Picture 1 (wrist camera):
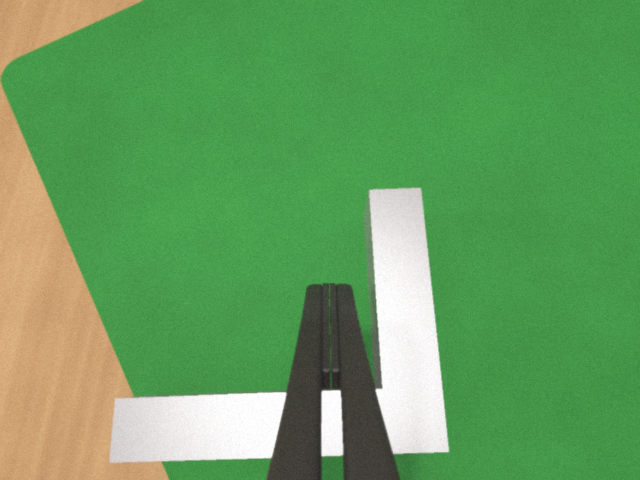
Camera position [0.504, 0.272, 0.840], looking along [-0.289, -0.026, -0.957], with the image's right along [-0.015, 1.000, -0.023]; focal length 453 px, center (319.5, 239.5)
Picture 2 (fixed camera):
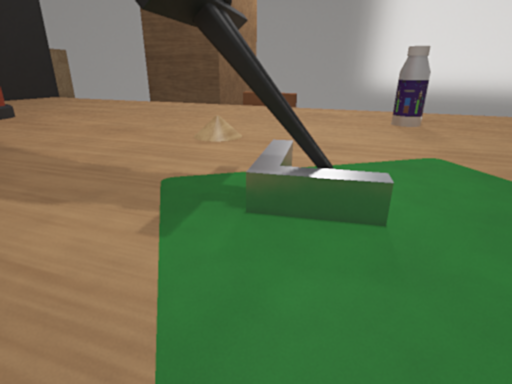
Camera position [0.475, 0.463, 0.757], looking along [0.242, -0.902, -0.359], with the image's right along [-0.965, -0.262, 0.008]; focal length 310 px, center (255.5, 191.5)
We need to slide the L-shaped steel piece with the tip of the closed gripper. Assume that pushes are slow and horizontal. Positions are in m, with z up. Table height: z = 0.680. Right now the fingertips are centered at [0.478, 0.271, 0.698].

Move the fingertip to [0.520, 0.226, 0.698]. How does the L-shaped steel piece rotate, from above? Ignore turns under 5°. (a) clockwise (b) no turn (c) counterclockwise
c

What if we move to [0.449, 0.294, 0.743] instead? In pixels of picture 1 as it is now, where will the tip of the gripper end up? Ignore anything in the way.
[425, 138]

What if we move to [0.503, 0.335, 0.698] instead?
[545, 375]

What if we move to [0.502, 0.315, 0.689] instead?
[467, 370]

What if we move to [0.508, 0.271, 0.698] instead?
[328, 389]
